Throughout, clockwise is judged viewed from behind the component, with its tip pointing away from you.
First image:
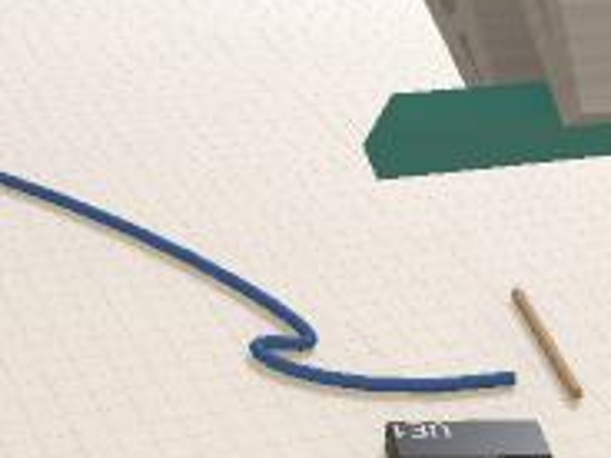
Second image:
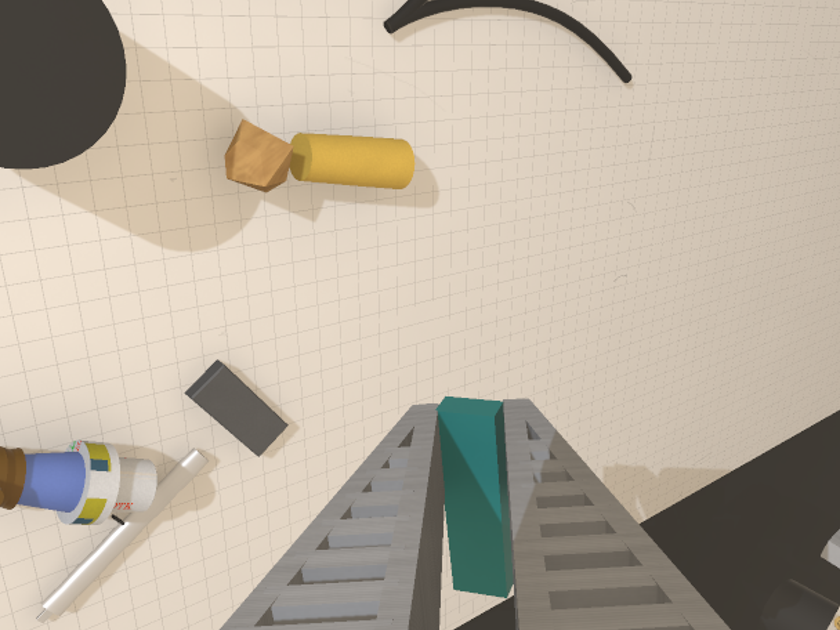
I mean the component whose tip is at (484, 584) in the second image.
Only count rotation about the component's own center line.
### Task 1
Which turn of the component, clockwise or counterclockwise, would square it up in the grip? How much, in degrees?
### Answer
Counterclockwise, 18 degrees

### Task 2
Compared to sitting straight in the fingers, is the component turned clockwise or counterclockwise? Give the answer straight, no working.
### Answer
Clockwise
